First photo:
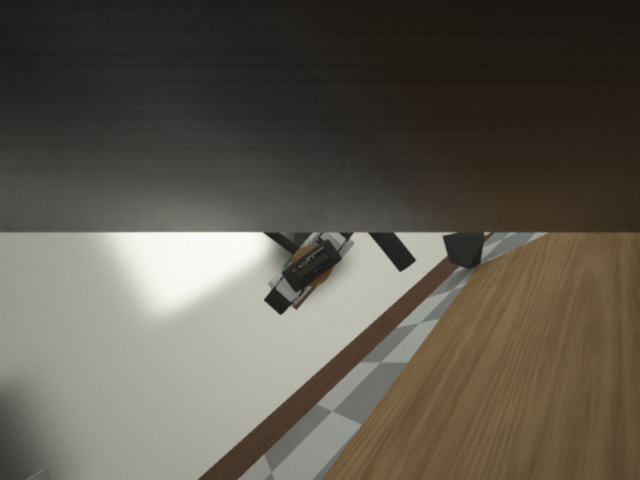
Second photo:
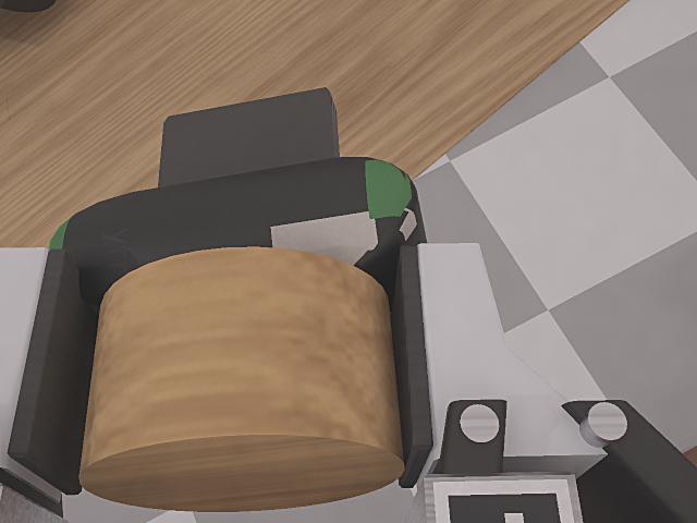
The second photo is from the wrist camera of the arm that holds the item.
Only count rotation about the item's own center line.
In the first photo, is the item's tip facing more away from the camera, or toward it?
Toward
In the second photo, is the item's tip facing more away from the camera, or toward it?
Away
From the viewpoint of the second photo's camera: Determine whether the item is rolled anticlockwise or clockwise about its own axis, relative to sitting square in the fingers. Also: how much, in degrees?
Anticlockwise, 12°
